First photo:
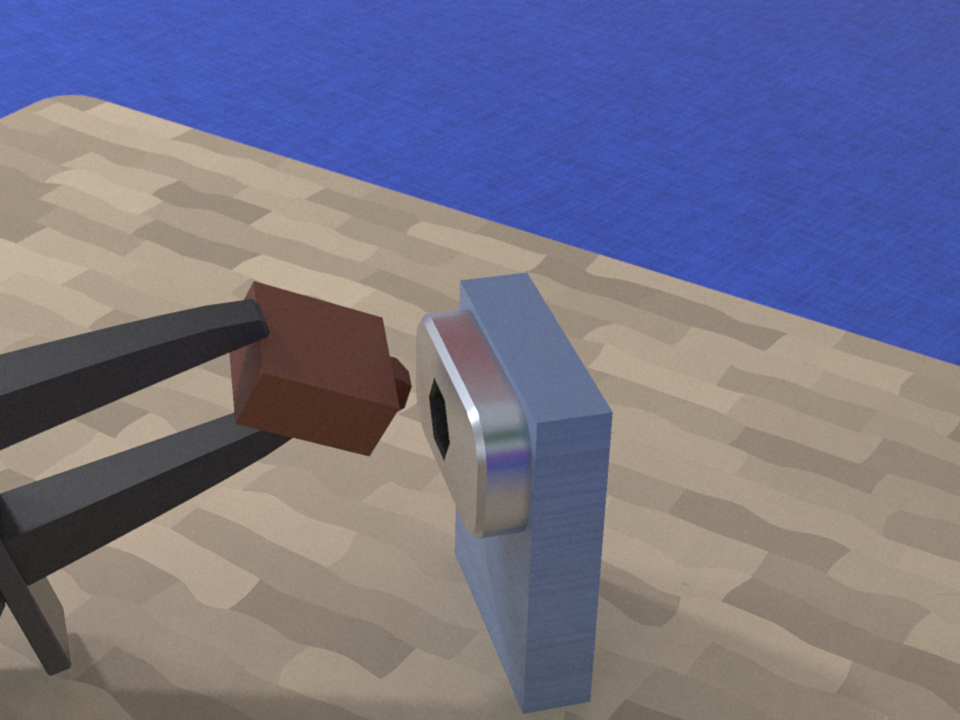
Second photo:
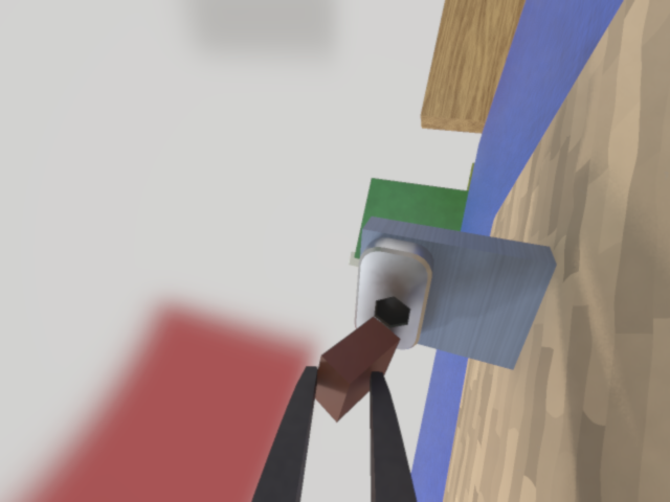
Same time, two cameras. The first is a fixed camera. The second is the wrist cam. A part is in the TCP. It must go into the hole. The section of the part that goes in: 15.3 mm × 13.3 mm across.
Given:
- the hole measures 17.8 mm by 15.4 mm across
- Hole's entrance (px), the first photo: (439, 419)
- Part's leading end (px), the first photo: (402, 392)
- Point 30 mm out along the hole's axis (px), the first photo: (311, 437)
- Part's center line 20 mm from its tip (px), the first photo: (324, 372)
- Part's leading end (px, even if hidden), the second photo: (387, 340)
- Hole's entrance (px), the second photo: (391, 312)
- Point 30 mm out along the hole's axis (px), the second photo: (376, 356)
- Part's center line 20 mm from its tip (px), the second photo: (360, 363)
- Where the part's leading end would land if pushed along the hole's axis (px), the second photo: (389, 333)
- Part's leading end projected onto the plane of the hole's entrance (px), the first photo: (424, 389)
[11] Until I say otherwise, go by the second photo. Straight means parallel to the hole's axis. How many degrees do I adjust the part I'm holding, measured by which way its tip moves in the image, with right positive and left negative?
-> -24°
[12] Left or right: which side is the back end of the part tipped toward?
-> Left
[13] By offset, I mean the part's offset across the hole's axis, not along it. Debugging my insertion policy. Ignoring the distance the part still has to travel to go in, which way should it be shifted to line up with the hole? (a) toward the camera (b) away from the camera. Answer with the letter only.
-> a
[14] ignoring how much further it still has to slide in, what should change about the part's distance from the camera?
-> make it closer
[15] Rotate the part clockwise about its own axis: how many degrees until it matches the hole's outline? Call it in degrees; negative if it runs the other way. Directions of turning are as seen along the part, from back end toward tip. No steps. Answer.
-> -11
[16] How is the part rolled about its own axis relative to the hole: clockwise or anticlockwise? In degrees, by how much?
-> 11° clockwise
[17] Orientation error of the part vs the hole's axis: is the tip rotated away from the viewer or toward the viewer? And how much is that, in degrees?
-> 5° toward
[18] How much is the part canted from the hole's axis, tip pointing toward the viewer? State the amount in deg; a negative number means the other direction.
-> 5
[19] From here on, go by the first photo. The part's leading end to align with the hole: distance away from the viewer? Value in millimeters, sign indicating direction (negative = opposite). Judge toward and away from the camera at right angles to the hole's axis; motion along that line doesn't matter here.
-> -11
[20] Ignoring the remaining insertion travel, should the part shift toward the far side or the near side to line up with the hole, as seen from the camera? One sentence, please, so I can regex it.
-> It should shift toward the near side.
